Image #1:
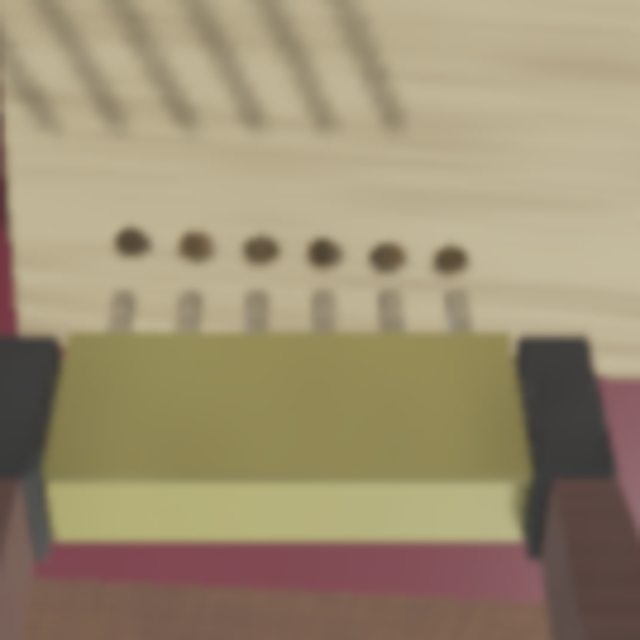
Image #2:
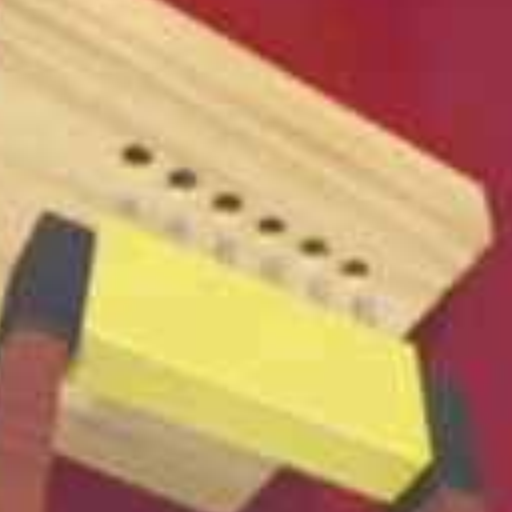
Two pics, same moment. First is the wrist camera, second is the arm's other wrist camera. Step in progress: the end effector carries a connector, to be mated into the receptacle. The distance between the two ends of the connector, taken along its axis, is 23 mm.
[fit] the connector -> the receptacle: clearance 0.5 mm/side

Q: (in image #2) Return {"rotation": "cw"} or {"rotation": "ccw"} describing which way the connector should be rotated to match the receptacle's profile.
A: {"rotation": "cw"}

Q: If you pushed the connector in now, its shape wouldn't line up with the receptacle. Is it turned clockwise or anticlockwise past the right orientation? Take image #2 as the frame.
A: It's turned anticlockwise past it.
